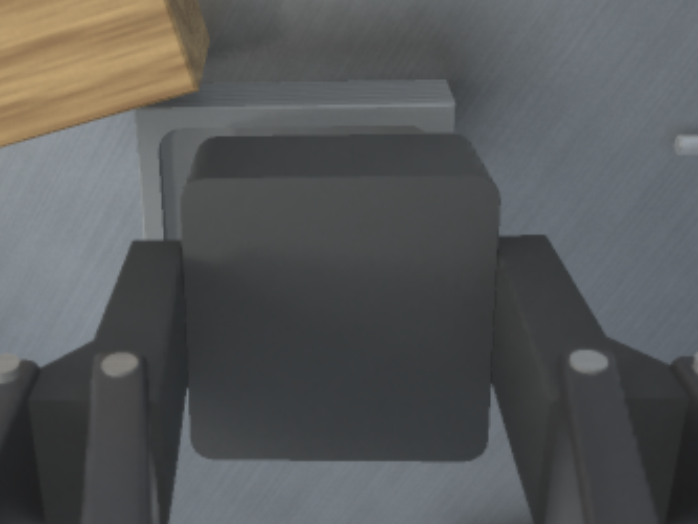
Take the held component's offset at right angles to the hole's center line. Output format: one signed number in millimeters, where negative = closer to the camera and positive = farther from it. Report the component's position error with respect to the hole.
-1.9
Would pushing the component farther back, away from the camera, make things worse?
No
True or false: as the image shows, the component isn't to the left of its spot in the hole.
True
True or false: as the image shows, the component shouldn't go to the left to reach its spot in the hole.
False
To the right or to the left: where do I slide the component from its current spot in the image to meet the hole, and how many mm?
To the left, 6.9 mm
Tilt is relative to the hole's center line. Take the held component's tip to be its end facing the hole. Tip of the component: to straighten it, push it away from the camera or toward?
Toward
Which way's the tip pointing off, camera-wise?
Away from the camera.
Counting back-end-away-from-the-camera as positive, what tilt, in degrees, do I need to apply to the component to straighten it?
7 degrees
